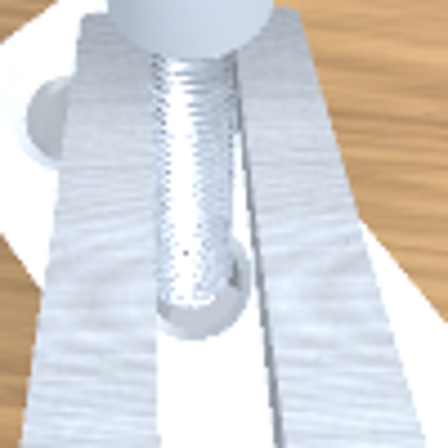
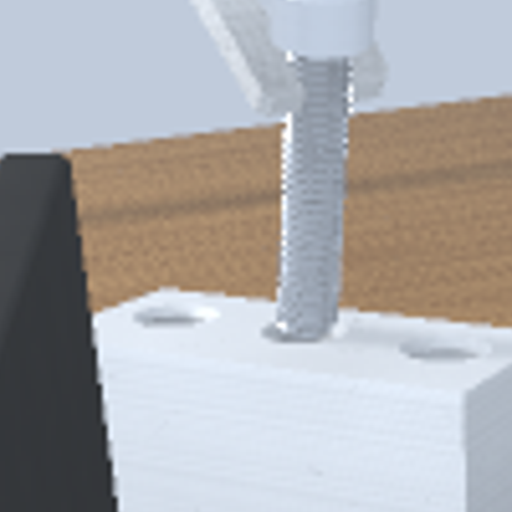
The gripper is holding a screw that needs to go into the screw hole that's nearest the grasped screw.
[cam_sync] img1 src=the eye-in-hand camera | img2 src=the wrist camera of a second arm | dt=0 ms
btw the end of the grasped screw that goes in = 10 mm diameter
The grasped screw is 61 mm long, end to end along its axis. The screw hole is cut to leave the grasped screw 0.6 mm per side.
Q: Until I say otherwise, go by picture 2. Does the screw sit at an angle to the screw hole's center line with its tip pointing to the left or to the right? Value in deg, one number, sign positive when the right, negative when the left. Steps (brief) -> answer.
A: Tip at (307, 321)
50 mm back along its center line: (321, 41)
If it were straight, that would be at (299, 11)
The difference has a component of 19.9 px to the right
At about 6.56 px/mm, that's 19.9 / 6.56 = 3.0 mm
Its tail end leans asin(3.0 / 50) = 3° that way, so its tip points to the left
=> -3
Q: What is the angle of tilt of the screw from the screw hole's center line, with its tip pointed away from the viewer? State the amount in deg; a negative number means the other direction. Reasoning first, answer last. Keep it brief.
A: If it were straight, the screw would be seen about 75° from end-on
It's seen about 55° from end-on
Its tail end leans 75 - 55 = 20° toward the viewer, so its tip points away from the viewer
=> +20
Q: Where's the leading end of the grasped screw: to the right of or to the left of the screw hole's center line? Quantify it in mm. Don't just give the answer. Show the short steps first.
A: Tip at (307, 321), screw hole at (304, 331)
Gap along the axis ≈ 1.7 mm
Pushed straight in, it lands at (307, 331)
Its miss has a component of 2.8 px to the right
Scale that way ≈ 6.21 px/mm
Offset = 2.8 / 6.21 = 0.5 mm
=> right, 0.5 mm
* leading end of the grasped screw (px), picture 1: (188, 271)
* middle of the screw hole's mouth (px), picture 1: (192, 278)
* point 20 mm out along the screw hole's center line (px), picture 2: (301, 209)
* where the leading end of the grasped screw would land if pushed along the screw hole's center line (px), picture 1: (189, 274)
